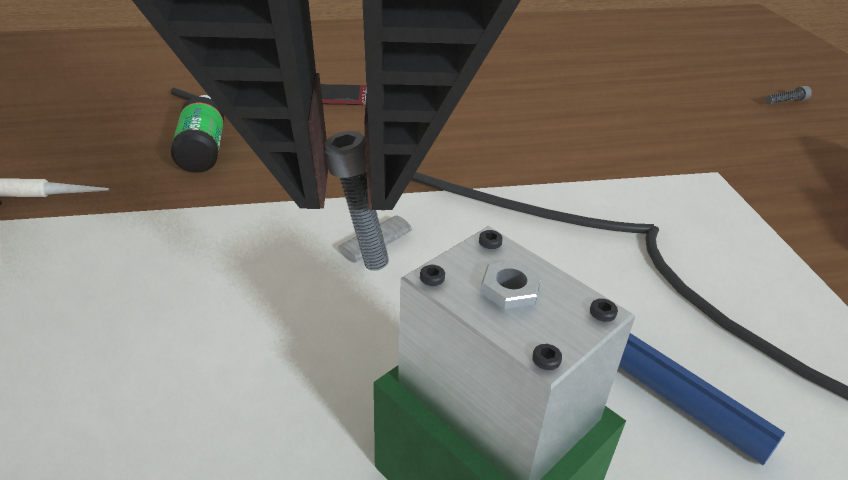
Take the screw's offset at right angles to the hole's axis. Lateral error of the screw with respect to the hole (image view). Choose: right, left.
Left
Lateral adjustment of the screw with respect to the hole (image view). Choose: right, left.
Right
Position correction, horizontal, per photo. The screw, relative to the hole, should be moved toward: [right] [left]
Right
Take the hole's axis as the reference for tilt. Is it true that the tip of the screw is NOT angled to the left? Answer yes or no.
yes
